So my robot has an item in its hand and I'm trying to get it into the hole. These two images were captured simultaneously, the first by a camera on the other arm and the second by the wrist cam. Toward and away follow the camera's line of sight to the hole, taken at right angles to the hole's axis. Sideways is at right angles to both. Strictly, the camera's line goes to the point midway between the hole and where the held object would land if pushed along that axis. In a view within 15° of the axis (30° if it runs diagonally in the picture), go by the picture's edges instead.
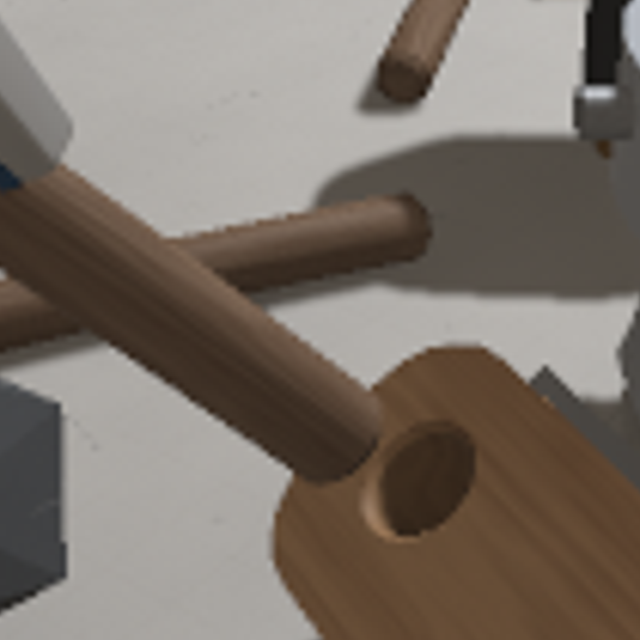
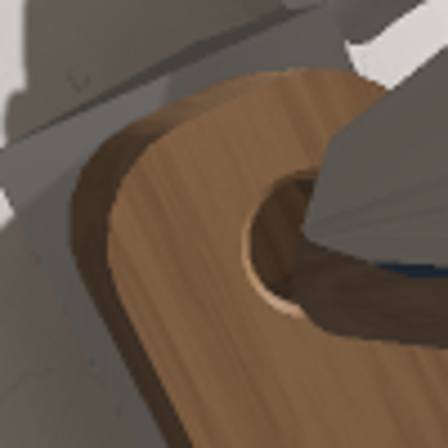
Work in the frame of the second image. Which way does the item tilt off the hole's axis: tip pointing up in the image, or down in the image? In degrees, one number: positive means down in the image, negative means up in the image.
5
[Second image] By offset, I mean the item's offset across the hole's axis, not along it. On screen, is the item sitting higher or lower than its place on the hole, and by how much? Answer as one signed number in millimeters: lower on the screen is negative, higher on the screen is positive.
-2 mm
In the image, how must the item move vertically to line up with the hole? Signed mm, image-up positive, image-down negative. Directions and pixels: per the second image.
+2 mm
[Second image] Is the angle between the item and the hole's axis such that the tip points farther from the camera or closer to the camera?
farther
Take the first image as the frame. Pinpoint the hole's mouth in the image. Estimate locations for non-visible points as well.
[418, 479]
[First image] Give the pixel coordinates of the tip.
[352, 446]
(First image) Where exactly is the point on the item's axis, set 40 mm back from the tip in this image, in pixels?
[27, 214]
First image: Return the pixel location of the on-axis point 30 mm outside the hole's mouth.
[229, 328]
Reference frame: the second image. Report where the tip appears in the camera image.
[349, 275]
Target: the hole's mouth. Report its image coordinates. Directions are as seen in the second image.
[313, 243]
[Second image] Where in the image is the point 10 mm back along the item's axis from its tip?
[380, 273]
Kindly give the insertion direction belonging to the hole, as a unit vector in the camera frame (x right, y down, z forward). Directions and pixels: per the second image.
[-0.46, -0.11, 0.88]
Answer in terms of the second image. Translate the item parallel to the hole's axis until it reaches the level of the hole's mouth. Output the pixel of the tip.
[306, 262]
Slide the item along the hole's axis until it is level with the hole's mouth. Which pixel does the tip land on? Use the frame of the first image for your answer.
[414, 496]
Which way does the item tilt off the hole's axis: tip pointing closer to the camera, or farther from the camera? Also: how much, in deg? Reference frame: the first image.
closer, 10 degrees
